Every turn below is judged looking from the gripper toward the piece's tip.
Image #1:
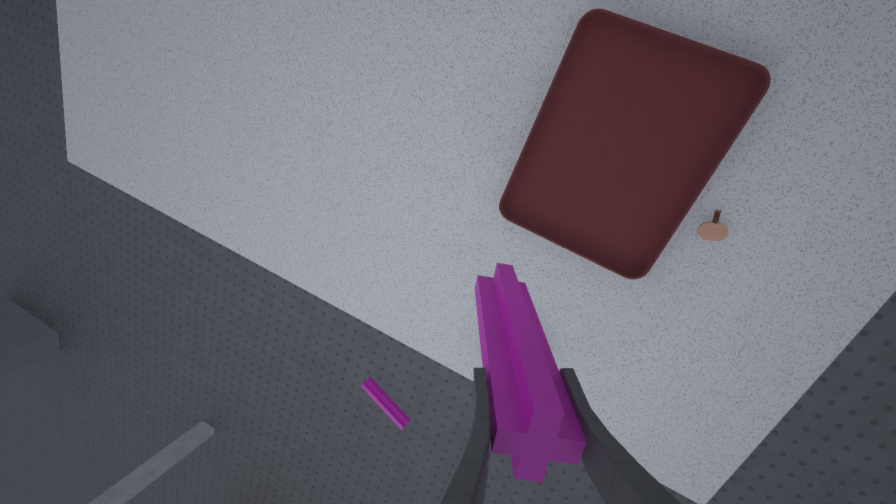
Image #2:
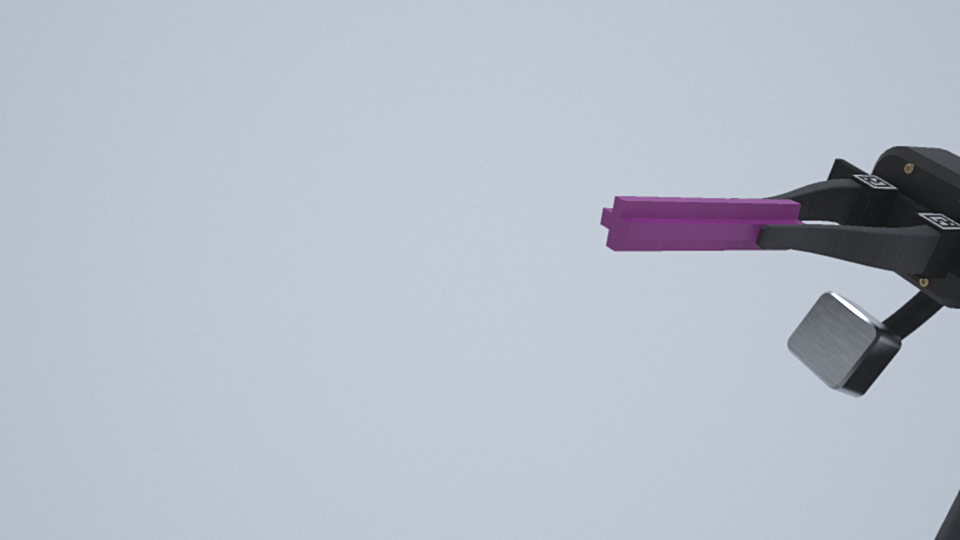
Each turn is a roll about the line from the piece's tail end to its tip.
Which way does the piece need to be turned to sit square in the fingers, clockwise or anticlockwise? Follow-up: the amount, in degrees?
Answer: anticlockwise, 10°
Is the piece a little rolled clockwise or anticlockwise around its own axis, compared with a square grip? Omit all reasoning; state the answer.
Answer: clockwise
